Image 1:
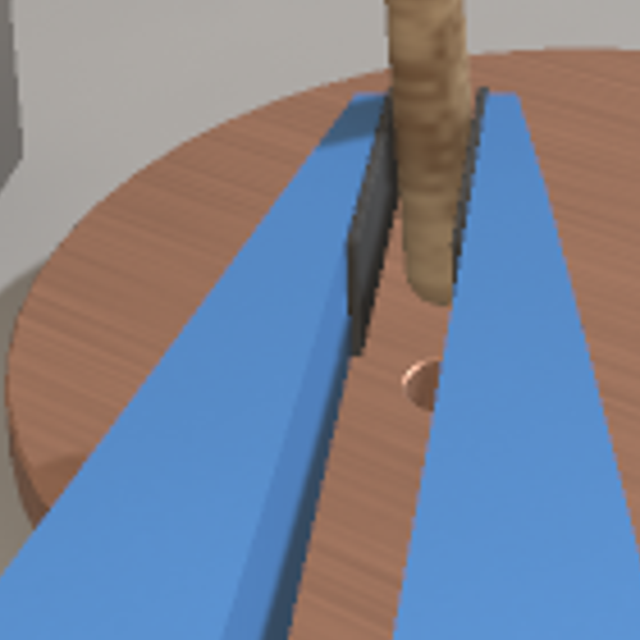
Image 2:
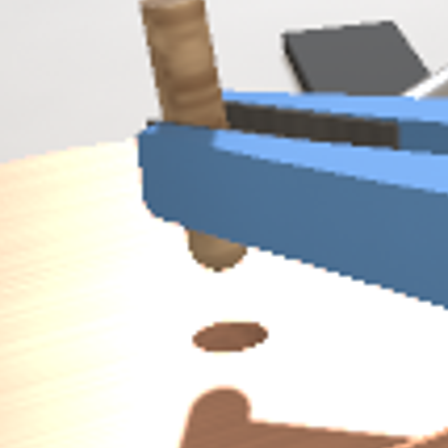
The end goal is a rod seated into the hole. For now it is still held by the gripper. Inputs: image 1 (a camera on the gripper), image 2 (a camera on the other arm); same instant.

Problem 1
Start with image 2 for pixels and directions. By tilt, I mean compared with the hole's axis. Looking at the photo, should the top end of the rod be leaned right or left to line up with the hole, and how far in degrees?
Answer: Right, 5°

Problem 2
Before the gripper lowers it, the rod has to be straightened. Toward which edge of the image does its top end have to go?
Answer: Right

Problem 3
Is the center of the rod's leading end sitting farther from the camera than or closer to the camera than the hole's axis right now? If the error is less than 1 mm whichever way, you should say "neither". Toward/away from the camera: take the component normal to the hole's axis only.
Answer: neither
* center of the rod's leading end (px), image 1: [445, 300]
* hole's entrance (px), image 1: [450, 382]
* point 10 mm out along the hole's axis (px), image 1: [448, 286]
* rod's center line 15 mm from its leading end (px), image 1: [434, 144]
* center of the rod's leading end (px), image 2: [223, 268]
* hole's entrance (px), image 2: [230, 336]
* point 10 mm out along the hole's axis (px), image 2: [222, 256]
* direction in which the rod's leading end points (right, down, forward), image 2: [0.16, 0.92, 0.36]
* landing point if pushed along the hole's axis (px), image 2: [230, 337]
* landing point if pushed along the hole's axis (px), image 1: [447, 384]

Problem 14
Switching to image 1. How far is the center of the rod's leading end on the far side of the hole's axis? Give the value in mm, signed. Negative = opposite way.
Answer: -0.2
